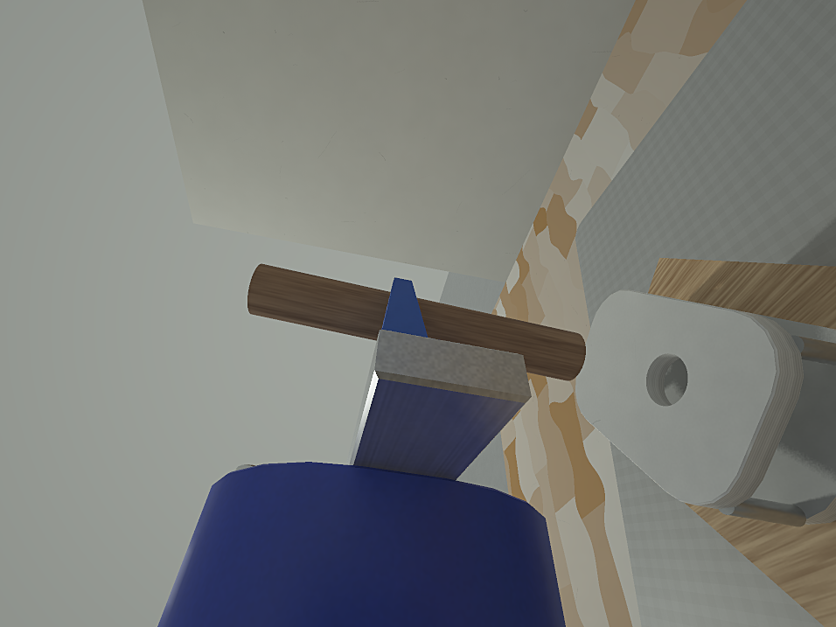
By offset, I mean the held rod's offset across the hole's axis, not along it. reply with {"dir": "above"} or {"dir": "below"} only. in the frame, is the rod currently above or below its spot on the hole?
{"dir": "above"}
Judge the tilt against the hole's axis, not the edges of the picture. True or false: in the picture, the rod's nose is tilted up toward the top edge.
False
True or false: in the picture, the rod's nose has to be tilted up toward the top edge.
True
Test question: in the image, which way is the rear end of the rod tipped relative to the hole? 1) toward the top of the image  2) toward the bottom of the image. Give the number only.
1
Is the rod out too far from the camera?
Yes
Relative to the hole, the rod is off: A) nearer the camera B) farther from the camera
B
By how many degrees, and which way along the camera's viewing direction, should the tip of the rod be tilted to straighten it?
2° toward the camera
